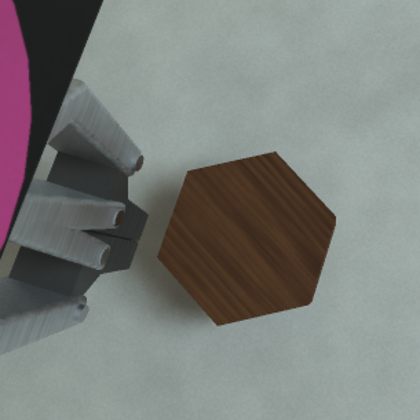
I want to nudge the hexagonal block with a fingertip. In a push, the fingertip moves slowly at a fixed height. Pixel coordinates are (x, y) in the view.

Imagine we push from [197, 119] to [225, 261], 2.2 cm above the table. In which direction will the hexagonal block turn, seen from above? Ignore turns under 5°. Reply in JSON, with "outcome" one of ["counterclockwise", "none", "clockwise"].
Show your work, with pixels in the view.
In the view, it goes mostly down.
The center of mass is at [253, 240]. Projected to the push's height, it's at [249, 238].
The push's line passes left of the center of mass.
Pushing down, left of the center of mass, turns it counterclockwise.
Answer: {"outcome": "counterclockwise"}
